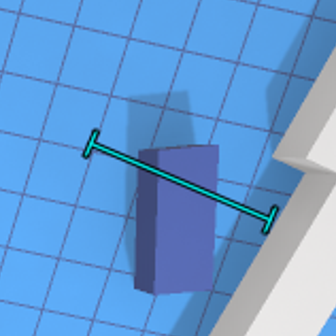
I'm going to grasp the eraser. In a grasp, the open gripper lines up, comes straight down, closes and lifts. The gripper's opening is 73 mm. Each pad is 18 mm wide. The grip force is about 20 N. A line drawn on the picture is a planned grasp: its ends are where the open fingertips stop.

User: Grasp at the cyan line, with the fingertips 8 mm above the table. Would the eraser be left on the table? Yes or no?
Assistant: No
